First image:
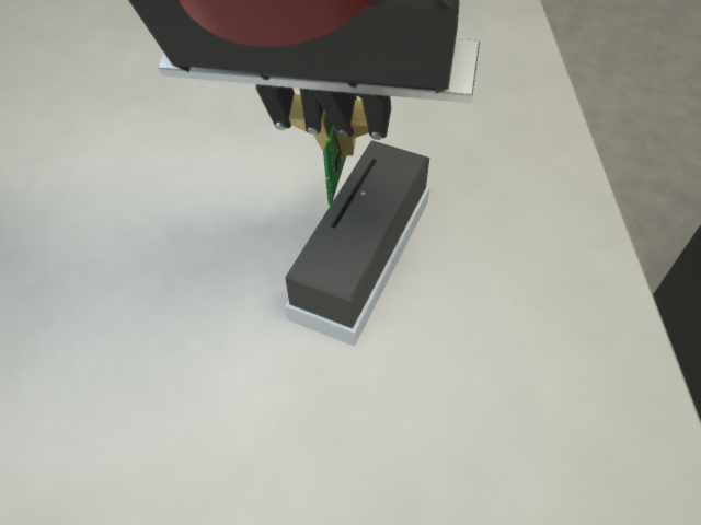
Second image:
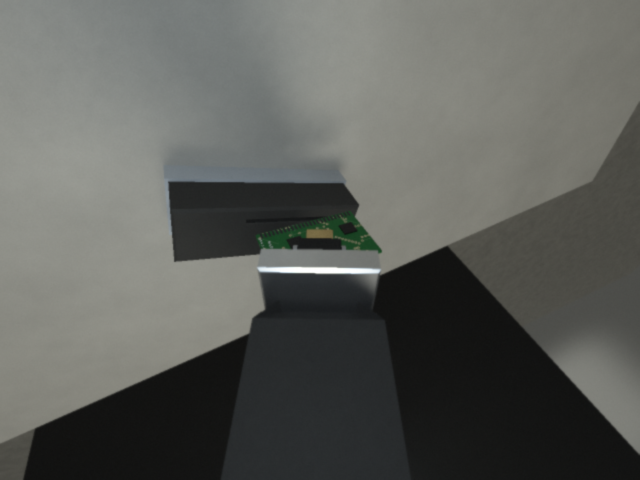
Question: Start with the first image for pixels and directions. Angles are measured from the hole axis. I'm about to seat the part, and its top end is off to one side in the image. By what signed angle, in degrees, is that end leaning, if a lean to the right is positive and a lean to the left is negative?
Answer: -2°
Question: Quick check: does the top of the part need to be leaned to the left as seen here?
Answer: No.
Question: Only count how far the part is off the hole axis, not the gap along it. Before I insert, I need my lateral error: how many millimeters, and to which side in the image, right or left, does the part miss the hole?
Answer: 7.0 mm, left
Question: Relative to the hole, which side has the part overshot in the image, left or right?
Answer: Left
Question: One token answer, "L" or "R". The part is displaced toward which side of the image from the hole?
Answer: L
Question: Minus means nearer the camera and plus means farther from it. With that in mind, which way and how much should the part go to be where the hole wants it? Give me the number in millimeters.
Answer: -3.7 mm
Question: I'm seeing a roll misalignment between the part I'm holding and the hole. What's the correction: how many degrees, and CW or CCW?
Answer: 13° CW
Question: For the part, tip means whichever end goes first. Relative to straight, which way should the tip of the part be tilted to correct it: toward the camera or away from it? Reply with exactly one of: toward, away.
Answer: away
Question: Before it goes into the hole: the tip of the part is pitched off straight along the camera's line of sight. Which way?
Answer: Toward the lens
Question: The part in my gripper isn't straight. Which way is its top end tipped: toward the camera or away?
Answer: Away from the camera.
